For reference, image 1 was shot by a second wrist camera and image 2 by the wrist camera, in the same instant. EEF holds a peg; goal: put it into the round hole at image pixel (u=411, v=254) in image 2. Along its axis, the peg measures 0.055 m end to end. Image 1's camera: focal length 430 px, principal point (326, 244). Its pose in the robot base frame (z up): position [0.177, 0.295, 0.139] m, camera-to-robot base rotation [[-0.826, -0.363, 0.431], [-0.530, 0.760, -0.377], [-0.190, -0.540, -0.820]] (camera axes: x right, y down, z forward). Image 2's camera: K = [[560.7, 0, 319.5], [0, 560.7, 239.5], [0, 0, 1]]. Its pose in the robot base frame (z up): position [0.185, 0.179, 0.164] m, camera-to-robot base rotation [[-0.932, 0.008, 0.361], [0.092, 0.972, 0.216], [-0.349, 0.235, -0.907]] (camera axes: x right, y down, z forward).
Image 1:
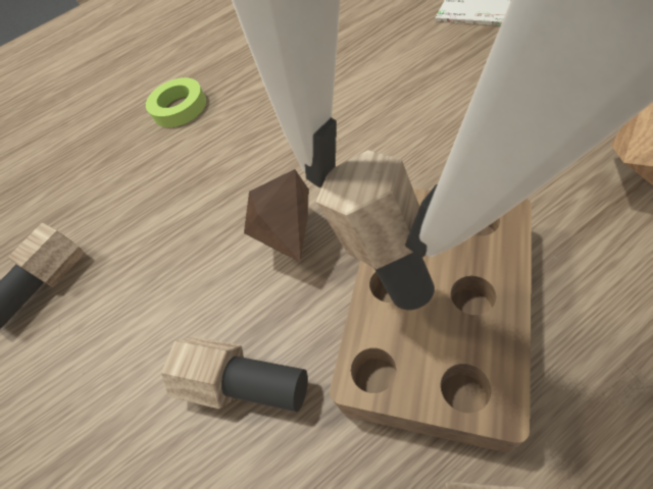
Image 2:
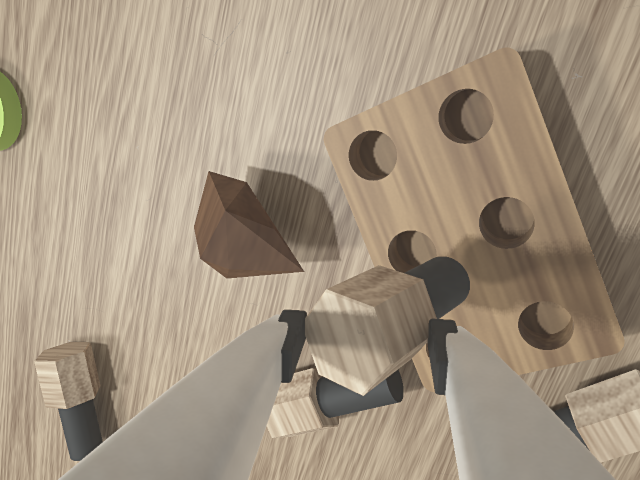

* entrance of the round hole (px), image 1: (389, 283)
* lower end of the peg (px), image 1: (412, 291)
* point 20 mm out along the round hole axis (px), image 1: (386, 258)
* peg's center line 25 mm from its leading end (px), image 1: (391, 247)
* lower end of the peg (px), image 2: (445, 281)
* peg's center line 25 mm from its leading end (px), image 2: (405, 305)
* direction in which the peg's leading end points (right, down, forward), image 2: [0.60, -0.21, 0.77]
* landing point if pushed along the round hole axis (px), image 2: (451, 268)
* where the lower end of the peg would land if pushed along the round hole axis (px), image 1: (413, 307)
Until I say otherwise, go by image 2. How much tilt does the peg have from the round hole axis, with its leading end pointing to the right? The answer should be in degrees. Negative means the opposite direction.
17
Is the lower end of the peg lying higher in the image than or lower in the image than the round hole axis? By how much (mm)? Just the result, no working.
4 mm lower
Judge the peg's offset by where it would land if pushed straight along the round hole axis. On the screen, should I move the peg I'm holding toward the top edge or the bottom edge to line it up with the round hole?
top
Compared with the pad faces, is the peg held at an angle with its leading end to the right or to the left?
right
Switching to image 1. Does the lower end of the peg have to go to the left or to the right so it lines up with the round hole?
left
